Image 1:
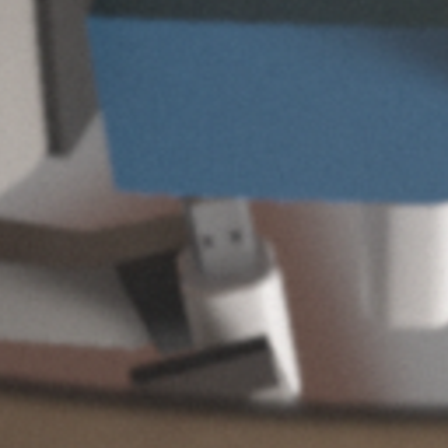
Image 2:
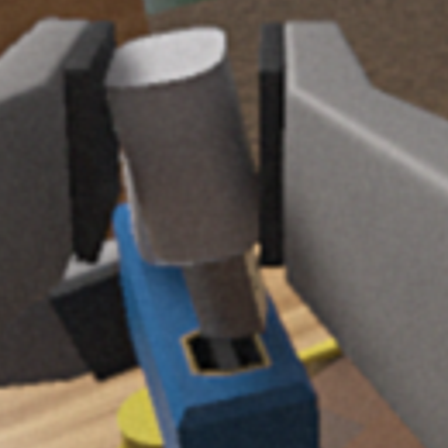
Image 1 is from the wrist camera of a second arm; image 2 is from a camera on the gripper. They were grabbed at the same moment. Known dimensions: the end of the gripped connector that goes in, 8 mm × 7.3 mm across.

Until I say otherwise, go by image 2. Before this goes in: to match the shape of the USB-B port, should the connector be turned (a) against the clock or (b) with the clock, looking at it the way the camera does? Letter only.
a

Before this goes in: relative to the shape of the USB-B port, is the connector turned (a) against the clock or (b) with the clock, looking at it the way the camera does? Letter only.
b

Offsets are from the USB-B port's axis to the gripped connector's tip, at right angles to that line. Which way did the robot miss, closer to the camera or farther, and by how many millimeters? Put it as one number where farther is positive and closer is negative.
-0.9 mm

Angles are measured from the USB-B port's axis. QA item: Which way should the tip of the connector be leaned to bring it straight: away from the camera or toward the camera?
The tip should be leaned 4° away from the camera.

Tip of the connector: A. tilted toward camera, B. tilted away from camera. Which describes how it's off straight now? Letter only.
A

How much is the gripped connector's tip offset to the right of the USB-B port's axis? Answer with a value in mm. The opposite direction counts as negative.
+1.7

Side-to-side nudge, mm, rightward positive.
-1.7 mm

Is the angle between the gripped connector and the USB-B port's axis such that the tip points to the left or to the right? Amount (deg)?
Right, 8°

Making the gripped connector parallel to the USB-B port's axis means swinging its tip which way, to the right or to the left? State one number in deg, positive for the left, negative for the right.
+8
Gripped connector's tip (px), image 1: (210, 184)
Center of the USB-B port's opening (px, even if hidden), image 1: (214, 160)
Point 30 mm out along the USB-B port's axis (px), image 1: (234, 327)
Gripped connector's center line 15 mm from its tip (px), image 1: (229, 279)
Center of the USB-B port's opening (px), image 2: (223, 348)
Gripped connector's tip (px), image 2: (235, 318)
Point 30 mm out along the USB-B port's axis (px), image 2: (200, 132)
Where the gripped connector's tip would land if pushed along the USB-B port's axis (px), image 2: (238, 351)
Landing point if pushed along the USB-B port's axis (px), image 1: (206, 151)

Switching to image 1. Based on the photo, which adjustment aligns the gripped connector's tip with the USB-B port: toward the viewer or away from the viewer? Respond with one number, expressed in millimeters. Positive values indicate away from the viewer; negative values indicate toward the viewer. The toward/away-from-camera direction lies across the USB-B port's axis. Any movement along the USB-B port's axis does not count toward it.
-1.8
